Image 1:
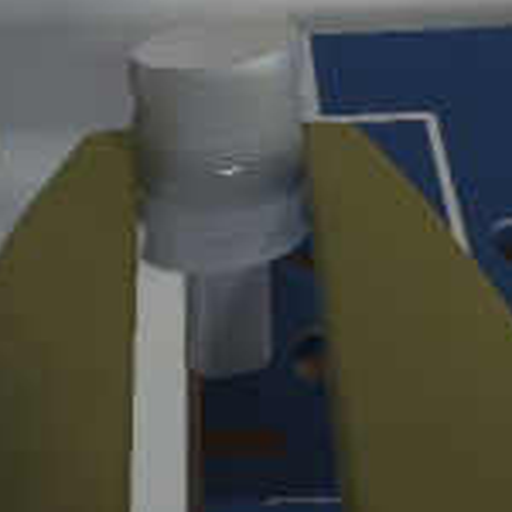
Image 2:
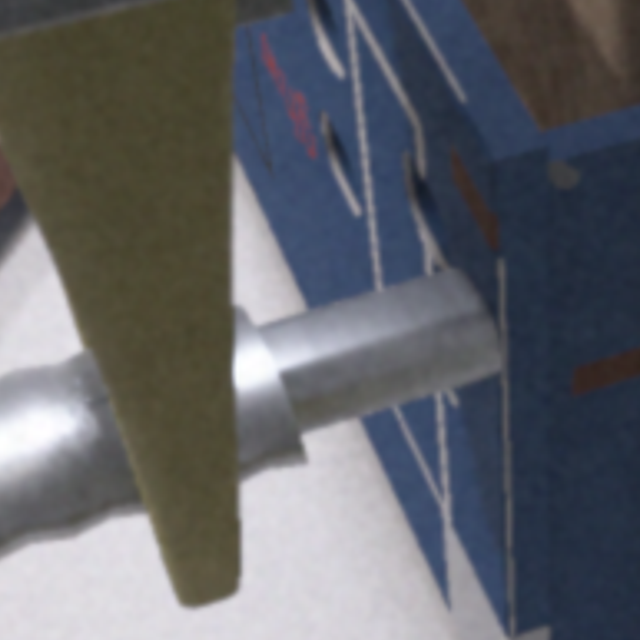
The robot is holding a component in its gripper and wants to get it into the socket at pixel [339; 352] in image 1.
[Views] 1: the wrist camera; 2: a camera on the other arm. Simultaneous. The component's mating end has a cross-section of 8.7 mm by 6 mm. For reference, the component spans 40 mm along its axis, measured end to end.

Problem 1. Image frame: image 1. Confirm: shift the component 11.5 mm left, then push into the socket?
Not yet. That move goes the wrong way. Roll the component 10.6° clockwise, as seen from its rear end. Shift the component 11.5 mm right. Then push it straight in.
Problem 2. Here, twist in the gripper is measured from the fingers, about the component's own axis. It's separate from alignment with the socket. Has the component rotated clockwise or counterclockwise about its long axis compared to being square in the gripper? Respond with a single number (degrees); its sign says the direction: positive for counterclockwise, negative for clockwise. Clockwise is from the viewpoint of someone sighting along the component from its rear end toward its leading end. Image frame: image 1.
10.6
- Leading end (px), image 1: x=229, y=354
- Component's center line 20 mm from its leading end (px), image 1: x=222, y=209
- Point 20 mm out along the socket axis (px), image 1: x=341, y=207
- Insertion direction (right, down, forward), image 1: [0.05, 0.86, 0.51]
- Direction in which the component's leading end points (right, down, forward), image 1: [0.05, 0.86, 0.51]
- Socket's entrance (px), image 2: x=424, y=212
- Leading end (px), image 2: x=479, y=319
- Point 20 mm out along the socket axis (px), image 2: x=167, y=285
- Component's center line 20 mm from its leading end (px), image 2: x=212, y=400
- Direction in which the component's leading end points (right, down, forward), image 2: [0.91, -0.32, 0.26]
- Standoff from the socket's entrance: 0.1 mm
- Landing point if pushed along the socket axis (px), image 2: x=481, y=319
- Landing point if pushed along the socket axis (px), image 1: x=229, y=355
